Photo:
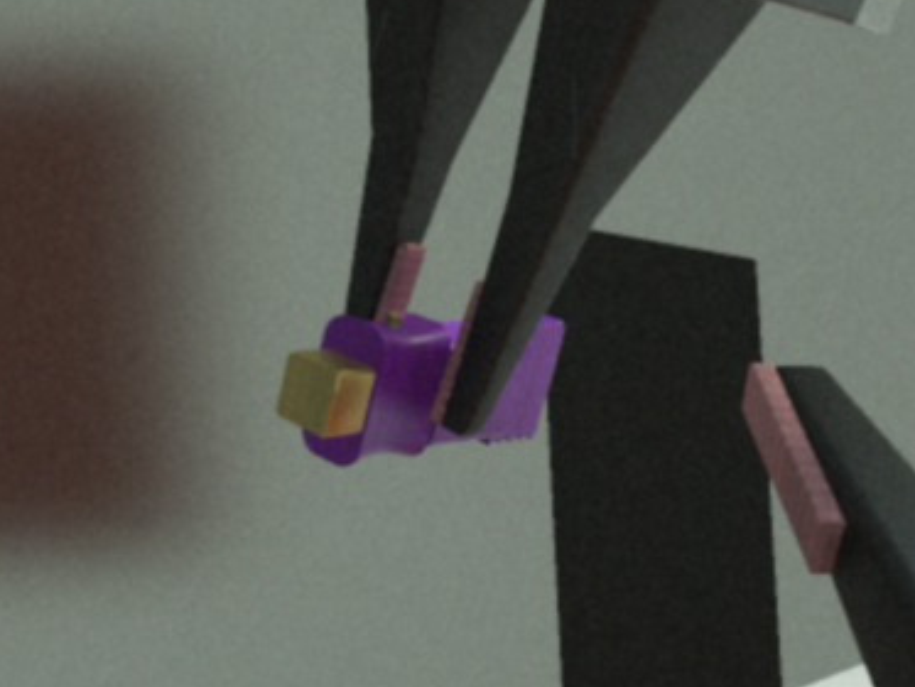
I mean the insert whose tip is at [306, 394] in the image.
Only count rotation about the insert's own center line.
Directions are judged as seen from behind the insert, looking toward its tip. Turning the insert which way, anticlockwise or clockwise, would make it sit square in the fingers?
Anticlockwise
